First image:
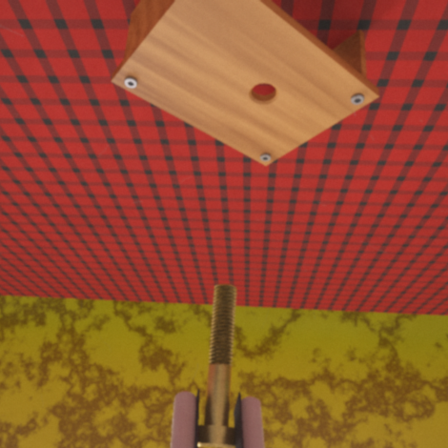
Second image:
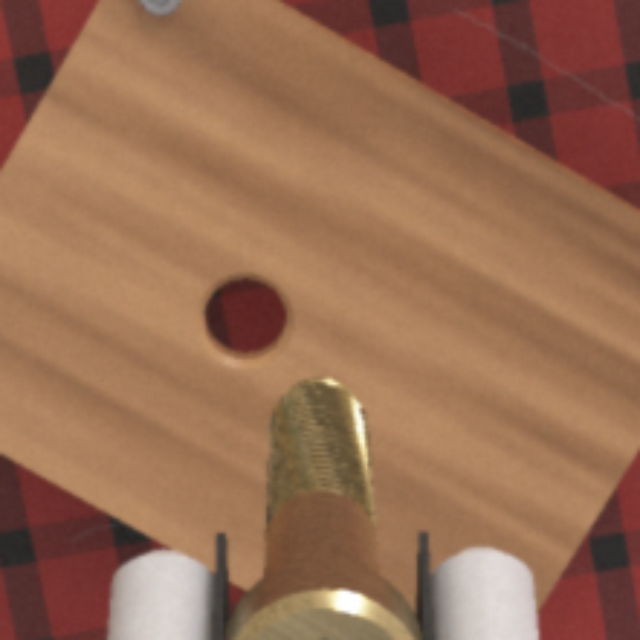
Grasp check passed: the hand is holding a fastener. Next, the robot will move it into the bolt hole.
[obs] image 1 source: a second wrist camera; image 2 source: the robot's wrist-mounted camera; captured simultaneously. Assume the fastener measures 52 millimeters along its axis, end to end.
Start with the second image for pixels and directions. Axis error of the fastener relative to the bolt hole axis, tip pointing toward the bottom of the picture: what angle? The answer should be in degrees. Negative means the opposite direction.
0
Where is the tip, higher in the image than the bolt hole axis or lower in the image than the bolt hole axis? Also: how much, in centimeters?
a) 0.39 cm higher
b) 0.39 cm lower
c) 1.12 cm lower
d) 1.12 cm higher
d
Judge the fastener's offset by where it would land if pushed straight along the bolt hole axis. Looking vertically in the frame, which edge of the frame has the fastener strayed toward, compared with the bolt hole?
The top edge
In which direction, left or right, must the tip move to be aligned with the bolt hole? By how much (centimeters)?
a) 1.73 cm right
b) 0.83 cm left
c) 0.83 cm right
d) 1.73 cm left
b
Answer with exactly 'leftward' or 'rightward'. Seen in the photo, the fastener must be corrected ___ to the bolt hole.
leftward
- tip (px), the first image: (225, 287)
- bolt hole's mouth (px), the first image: (263, 94)
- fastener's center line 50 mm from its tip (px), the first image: (215, 440)
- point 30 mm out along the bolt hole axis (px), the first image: (260, 162)
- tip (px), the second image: (318, 423)
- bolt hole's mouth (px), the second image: (245, 321)
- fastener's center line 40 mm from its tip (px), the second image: (322, 616)
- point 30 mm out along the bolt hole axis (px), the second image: (235, 398)
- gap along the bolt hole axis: 7.39 cm
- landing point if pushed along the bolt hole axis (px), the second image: (318, 224)
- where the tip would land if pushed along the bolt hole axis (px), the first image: (236, 111)
